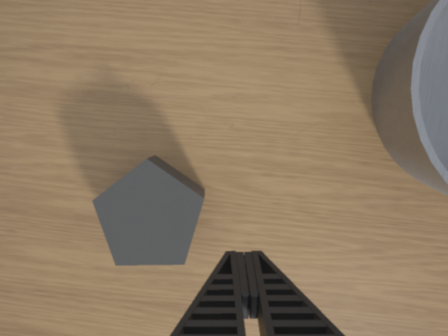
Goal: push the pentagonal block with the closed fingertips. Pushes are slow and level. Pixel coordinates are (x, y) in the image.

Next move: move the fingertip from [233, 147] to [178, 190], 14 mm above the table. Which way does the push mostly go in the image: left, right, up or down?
left

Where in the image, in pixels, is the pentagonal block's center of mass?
[153, 211]

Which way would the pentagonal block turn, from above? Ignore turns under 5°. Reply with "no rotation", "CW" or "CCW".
no rotation
